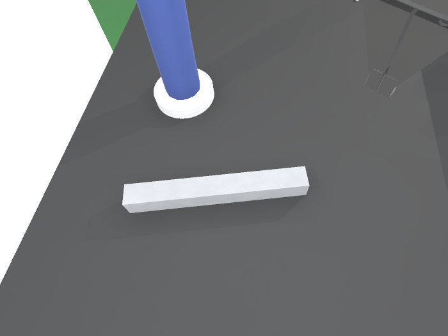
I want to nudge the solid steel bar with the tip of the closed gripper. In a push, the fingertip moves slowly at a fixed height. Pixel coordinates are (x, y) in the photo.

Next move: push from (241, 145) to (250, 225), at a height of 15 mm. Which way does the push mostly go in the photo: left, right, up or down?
down

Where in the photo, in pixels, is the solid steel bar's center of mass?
(217, 189)

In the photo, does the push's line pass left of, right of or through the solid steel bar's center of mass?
Right of it

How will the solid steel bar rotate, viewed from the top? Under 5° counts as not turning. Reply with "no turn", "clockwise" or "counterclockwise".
clockwise
